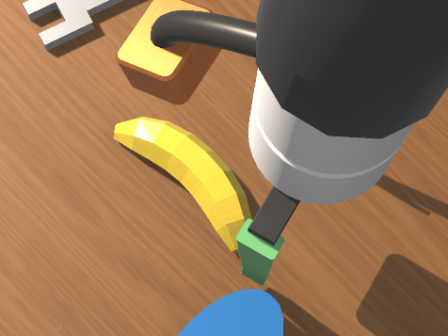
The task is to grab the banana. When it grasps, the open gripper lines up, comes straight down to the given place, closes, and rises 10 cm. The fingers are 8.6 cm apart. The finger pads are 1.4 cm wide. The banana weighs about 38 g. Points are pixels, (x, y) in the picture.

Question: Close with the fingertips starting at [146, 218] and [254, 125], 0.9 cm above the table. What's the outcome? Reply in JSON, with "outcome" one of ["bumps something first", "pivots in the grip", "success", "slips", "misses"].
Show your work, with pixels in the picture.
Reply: Way in: clear.
The fingers overlap it by 1.5 cm from their tips.
Width at the pads: 2.7 cm
Once gripped, the pads press on it head-on.
Weight: about 38 g
Center of mass: [192, 171], 0.4 cm horizontally from the middle of where it's gripped
The pads can hold that.
Answer: {"outcome": "success"}
